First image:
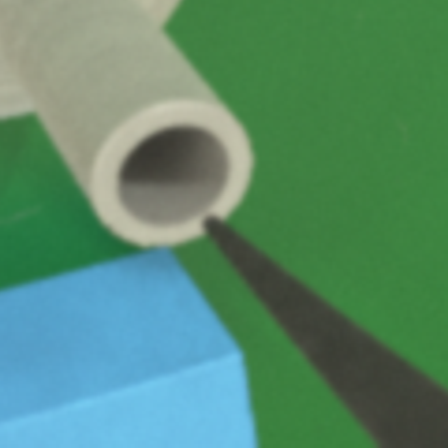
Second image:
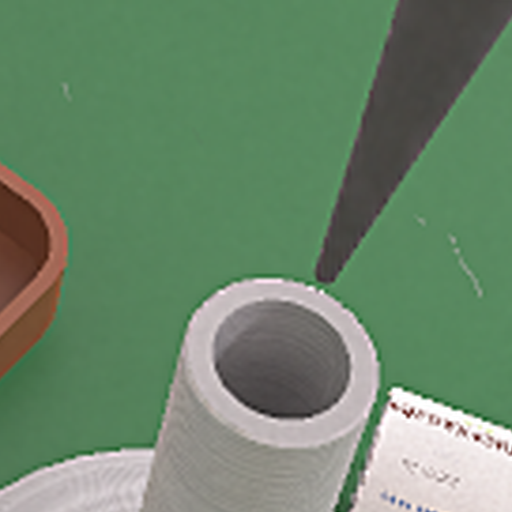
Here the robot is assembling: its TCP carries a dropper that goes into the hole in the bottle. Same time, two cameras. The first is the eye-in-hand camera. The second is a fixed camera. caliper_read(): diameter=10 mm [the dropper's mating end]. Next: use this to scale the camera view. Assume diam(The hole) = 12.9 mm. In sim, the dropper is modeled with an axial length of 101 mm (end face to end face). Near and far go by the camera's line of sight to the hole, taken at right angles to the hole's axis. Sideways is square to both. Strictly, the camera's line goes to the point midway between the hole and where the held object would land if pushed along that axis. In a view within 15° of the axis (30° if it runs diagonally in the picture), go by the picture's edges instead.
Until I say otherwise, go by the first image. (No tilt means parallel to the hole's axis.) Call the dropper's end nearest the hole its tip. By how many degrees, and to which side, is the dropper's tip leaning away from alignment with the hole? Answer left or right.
5 degrees, left
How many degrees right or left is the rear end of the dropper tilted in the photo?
5° right.
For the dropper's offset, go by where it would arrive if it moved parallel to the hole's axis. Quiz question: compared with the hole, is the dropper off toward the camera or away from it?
Toward it
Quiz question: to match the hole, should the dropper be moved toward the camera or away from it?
Away from it
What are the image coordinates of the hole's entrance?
[174, 176]
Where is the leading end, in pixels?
[210, 222]
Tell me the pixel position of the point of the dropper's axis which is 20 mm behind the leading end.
[309, 321]
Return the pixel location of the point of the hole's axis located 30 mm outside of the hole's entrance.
[291, 332]
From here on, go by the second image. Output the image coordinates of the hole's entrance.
[281, 358]
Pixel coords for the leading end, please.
[325, 274]
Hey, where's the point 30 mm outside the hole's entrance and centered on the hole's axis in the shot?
[341, 167]
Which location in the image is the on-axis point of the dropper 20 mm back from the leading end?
[381, 155]
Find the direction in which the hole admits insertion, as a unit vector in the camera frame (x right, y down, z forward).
[-0.04, 0.67, 0.74]
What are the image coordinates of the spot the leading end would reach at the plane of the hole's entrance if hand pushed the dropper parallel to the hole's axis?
[300, 349]
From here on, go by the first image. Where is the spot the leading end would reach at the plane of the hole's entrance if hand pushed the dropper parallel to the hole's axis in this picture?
[166, 162]
